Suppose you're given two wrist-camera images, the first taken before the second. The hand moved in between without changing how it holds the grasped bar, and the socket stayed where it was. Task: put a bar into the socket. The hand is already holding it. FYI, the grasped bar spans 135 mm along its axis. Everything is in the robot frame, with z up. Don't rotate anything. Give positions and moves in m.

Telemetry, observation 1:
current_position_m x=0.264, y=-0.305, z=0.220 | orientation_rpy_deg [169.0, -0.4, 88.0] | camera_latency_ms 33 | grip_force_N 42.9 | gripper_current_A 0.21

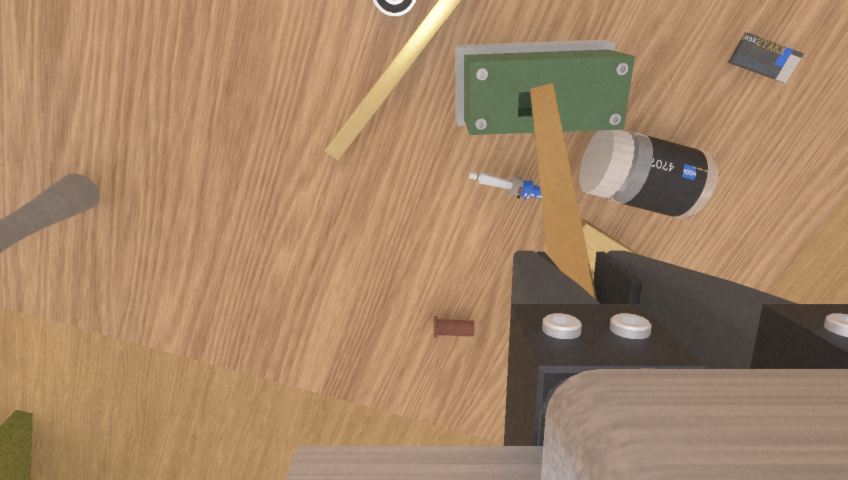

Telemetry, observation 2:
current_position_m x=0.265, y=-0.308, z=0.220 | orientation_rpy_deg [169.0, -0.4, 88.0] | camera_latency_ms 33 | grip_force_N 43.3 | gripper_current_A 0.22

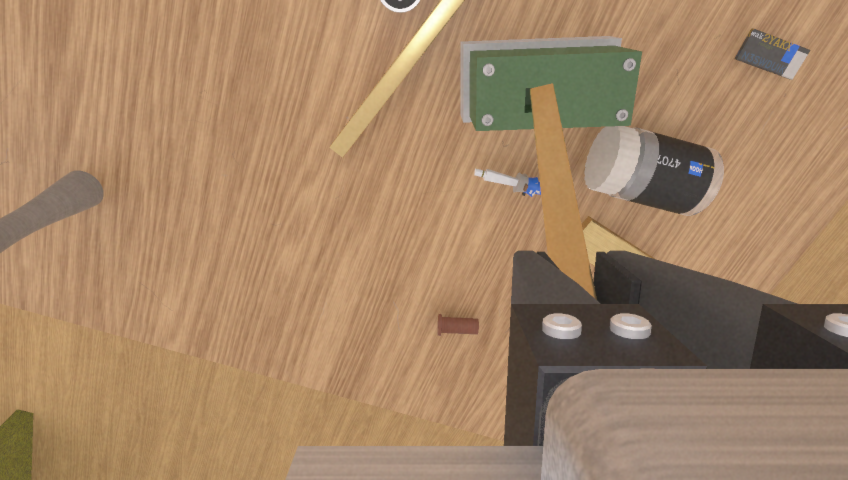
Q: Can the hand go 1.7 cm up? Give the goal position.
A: x=0.265, y=-0.308, z=0.237
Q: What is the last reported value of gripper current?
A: 0.22 A
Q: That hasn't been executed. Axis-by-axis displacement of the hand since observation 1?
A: x=0.001, y=-0.003, z=0.000
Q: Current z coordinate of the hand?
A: 0.220 m
